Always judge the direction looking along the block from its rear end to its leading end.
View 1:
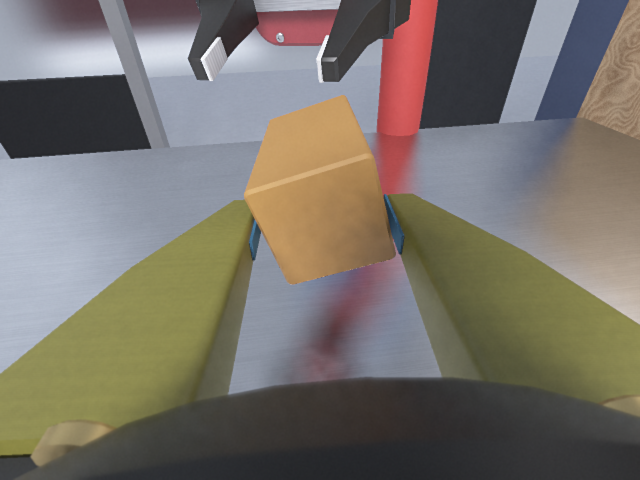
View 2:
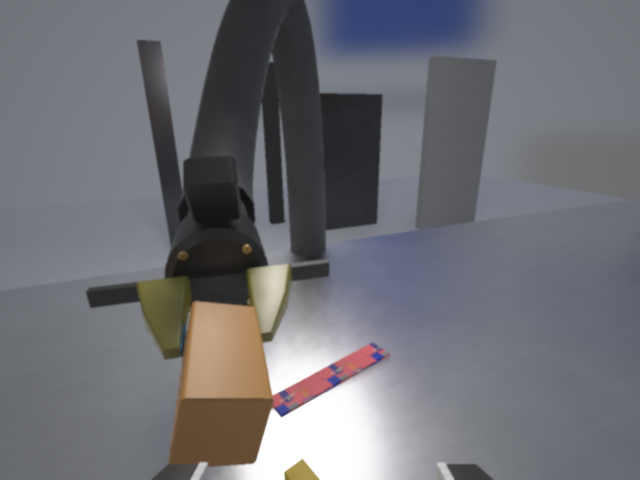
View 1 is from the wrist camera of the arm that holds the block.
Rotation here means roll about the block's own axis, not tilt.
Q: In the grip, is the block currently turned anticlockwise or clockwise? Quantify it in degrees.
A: 16.0 degrees anticlockwise
